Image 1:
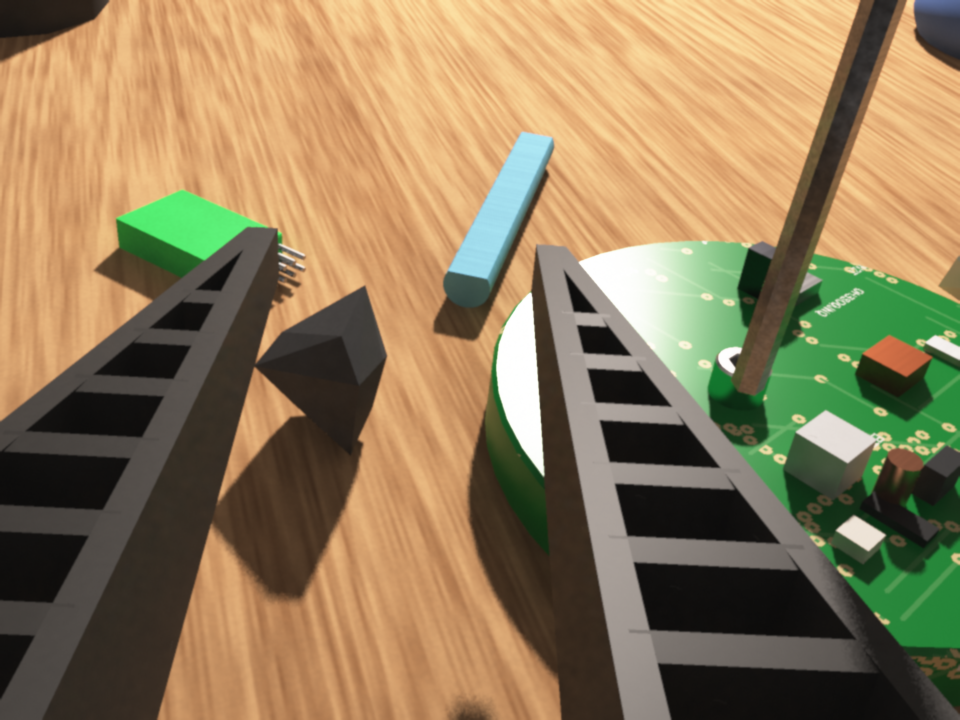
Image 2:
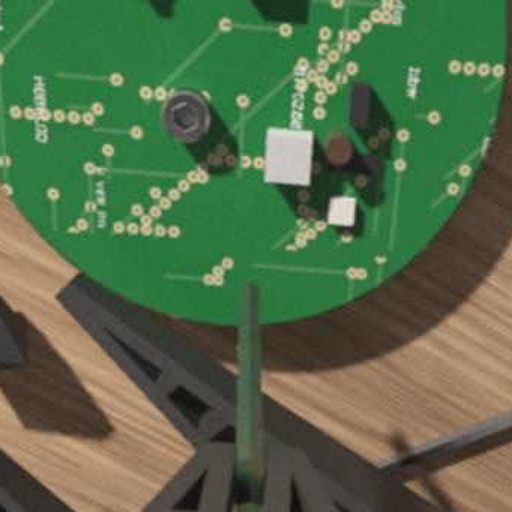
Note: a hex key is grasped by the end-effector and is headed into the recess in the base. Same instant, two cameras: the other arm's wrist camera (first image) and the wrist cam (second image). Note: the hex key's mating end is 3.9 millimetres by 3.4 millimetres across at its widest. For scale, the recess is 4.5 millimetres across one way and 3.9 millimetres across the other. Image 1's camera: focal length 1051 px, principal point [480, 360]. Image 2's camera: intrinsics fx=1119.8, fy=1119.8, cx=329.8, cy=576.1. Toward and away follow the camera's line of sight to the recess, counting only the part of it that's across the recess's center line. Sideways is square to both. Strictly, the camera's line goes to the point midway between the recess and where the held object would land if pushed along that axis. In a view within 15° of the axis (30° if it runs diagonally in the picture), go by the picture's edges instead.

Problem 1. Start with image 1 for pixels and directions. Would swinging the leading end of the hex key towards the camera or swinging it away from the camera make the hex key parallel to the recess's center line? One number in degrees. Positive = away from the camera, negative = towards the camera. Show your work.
If it were straight, the hex key would be seen about 57° from end-on
It's seen about 53° from end-on
Its back end leans 57 - 53 = 4° towards the camera, so its leading end points away from the camera
Final answer: -4
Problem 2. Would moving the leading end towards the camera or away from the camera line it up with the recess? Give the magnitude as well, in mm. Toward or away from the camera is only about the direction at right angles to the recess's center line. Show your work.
Leading end at [746, 386], recess at [744, 362]
Gap along the axis ≈ 14.7 mm
Pushed straight in, it lands at [718, 479]
Its miss has a component of 119.4 px towards the camera
Scale that way ≈ 4.26 px/mm
Offset = 119.4 / 4.26 = 28.0 mm
Final answer: 28.0 mm away
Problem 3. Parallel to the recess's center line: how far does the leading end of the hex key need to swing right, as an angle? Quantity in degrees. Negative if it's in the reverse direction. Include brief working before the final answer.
Leading end at [746, 386]
30 mm back along its center line: [828, 156]
If it were straight, that would be at [819, 147]
The difference has a component of 10.8 px right
At about 10.37 px/mm, that's 10.8 / 10.37 = 1.0 mm
Its back end leans asin(1.0 / 30) = 2° that way, so its leading end points left
Final answer: 2
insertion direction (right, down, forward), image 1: [-0.10, 0.81, 0.57]
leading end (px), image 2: [249, 291]
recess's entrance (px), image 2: [185, 117]
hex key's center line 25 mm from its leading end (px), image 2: [249, 347]
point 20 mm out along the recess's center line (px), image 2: [172, 140]
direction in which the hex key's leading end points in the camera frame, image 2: [-0.06, -0.56, 0.83]
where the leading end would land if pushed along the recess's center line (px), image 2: [253, 266]
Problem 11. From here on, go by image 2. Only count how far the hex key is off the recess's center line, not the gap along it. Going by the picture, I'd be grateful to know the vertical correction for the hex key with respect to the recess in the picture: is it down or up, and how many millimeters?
Up, 25.8 mm
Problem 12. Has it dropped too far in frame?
Yes
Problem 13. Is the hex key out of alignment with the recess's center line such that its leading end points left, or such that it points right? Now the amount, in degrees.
3° left
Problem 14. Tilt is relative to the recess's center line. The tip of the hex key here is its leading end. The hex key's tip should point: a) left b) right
b
